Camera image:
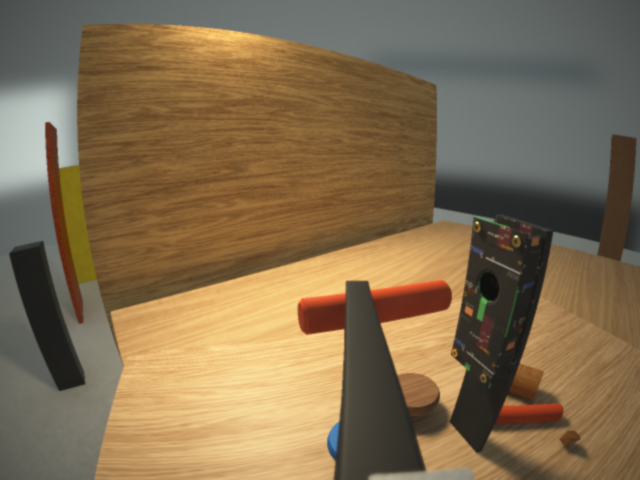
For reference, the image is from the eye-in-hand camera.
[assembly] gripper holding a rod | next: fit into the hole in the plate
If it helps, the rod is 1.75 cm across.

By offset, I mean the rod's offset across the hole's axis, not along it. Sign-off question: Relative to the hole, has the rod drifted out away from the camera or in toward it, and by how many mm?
Out away from the camera, 2.3 mm

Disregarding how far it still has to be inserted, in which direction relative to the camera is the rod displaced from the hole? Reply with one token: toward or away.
away

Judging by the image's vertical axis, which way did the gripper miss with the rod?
Up

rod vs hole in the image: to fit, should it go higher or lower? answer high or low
low
